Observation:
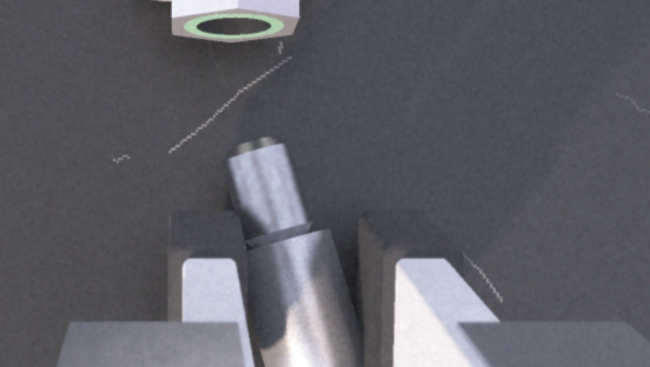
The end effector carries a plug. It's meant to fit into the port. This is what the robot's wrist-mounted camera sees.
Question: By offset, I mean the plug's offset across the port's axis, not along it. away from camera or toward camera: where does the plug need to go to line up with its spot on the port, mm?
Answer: toward camera, 3.3 mm
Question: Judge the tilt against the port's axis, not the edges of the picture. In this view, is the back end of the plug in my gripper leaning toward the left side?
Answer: No
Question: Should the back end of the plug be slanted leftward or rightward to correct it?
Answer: It should be slanted leftward.
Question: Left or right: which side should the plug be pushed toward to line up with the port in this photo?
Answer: left
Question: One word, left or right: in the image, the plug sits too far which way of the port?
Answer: right
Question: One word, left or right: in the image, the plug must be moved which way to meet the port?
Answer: left
